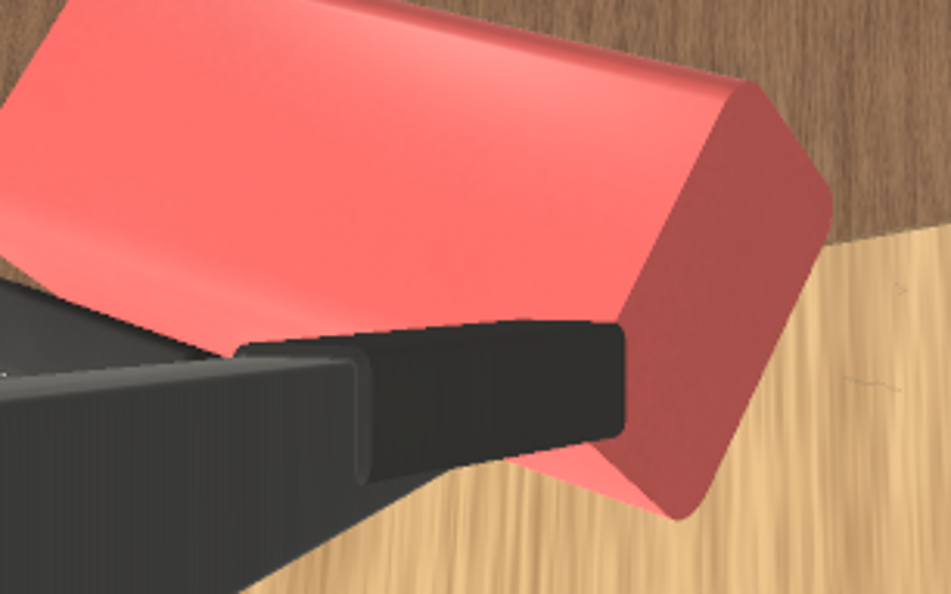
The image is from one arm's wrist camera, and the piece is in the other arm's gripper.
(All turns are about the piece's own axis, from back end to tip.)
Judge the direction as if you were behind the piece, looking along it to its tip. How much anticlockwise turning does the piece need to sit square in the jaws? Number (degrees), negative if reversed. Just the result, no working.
-14
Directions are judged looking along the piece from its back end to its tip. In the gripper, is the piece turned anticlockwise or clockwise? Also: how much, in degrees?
14° anticlockwise
